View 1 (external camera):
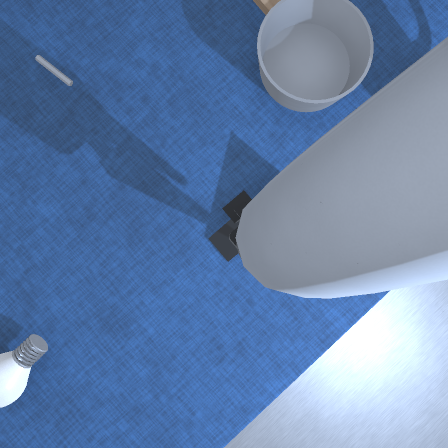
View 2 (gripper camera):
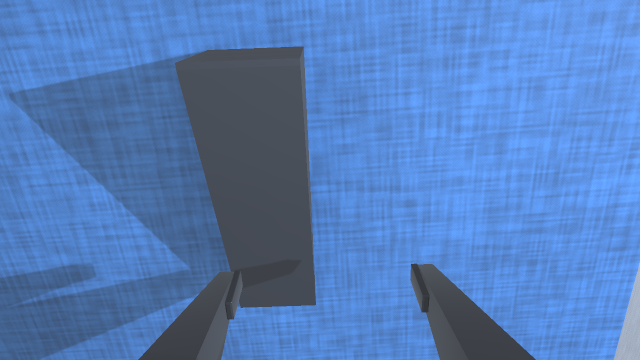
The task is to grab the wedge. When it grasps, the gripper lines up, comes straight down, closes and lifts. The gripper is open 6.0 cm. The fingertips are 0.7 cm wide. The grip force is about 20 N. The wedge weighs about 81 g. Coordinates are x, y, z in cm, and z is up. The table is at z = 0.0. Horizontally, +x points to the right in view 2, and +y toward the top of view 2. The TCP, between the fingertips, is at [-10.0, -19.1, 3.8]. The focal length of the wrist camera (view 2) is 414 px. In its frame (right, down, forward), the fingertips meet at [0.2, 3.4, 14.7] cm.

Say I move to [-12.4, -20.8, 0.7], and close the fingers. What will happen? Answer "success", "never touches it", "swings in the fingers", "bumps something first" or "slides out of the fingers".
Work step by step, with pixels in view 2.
Open fingertips: [203, 268] and [338, 263]
Their height above the table: 0.7 cm
Way in: clear.
The fingers overlap it by 0.5 cm from their tips.
Width at the pads: 3.5 cm
Once gripped, the pads press on it head-on.
Weight: about 81 g
Center of mass: [261, 165], 4.9 cm horizontally from the middle of where it's gripped
The pads can hold that.
Answer: success

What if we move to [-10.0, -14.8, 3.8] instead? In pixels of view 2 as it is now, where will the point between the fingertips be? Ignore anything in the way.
[326, 161]
